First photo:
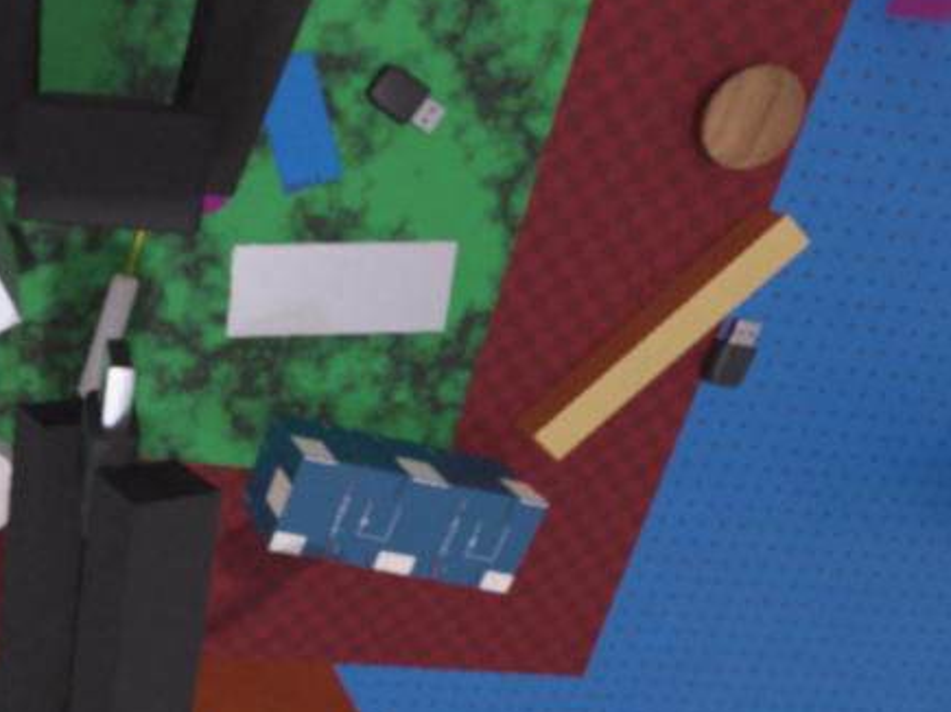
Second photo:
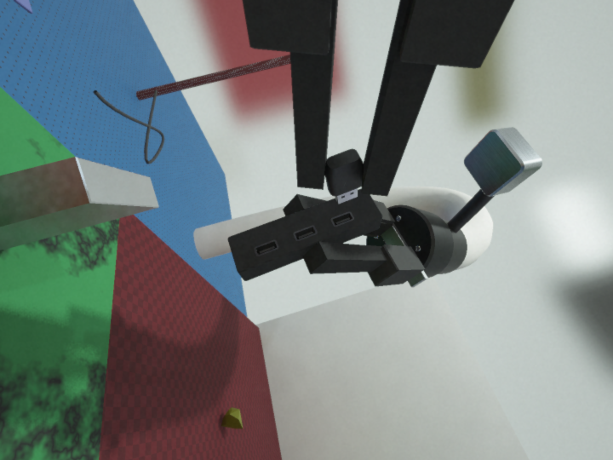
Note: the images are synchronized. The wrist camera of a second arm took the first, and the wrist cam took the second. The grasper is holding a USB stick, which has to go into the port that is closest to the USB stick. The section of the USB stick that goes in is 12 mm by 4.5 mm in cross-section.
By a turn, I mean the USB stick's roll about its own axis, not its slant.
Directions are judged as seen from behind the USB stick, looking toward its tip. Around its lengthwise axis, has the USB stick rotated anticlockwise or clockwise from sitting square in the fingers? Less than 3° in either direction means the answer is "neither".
Anticlockwise

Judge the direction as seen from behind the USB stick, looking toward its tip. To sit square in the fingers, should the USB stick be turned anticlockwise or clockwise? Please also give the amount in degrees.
Clockwise, 26°

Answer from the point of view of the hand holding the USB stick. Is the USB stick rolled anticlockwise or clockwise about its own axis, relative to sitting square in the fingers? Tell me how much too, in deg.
Anticlockwise, 26°
